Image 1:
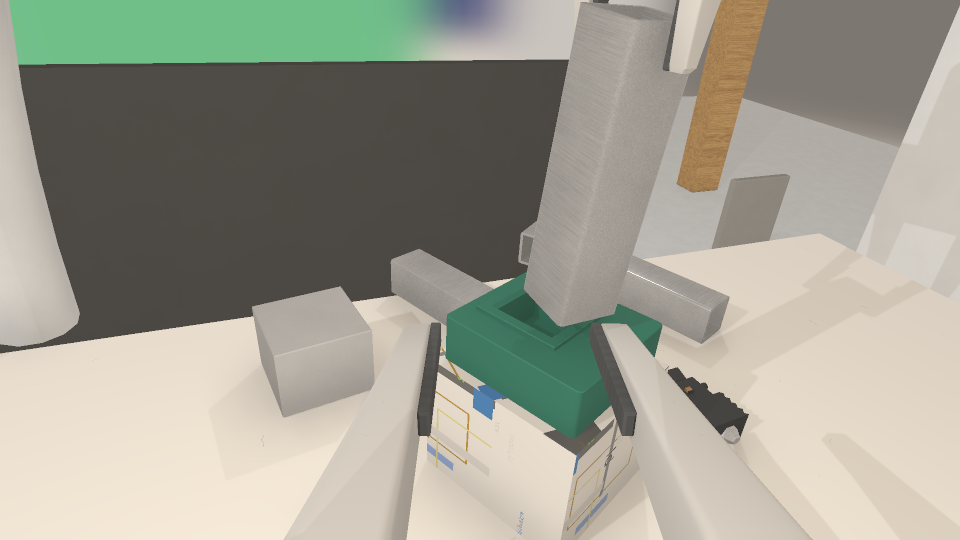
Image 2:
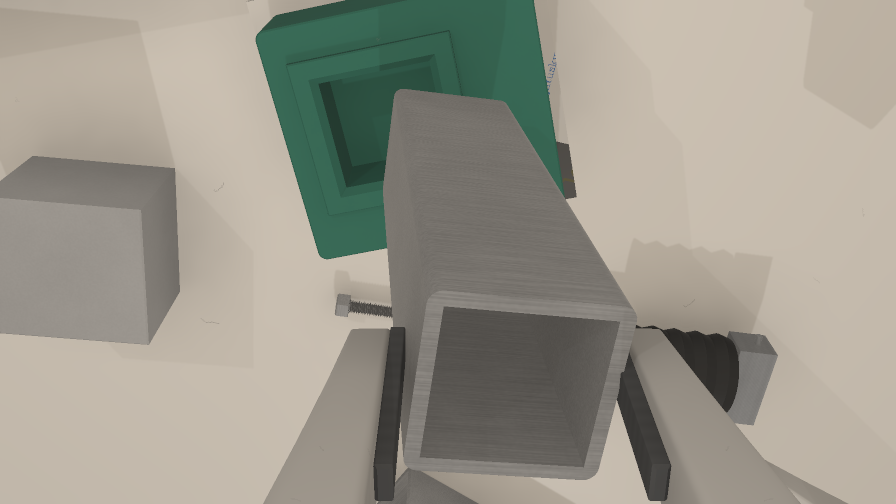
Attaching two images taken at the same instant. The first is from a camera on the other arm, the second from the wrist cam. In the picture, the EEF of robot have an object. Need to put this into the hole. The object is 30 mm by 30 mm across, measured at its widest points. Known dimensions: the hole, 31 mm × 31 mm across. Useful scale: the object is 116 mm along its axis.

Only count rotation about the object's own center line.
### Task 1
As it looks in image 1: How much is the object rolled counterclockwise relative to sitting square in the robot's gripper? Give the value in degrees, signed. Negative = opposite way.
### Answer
-8
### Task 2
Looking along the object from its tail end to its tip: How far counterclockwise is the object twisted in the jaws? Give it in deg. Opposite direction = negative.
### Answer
-8
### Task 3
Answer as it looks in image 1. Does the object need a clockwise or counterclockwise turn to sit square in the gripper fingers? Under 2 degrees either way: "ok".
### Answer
counterclockwise
